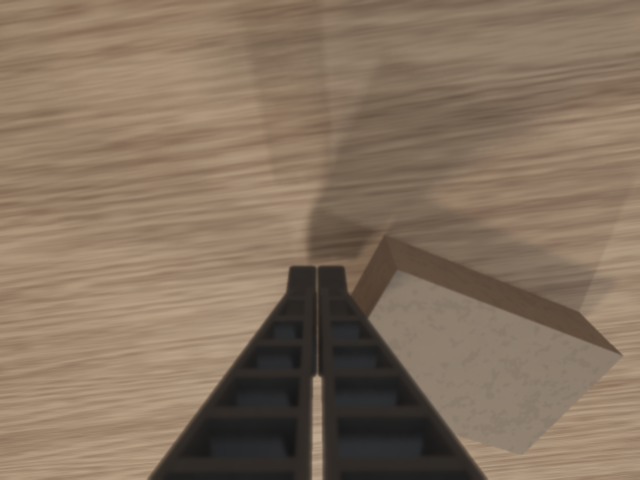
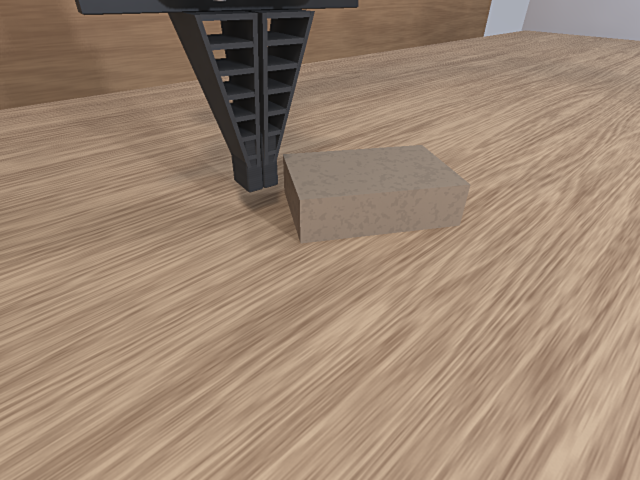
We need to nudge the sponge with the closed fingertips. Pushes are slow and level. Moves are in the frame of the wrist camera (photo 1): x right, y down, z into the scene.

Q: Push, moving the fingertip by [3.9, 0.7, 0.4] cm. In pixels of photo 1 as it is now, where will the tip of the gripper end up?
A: [427, 307]

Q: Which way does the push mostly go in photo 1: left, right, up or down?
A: right

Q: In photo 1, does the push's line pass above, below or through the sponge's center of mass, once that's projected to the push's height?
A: Above it

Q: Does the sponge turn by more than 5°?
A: Yes
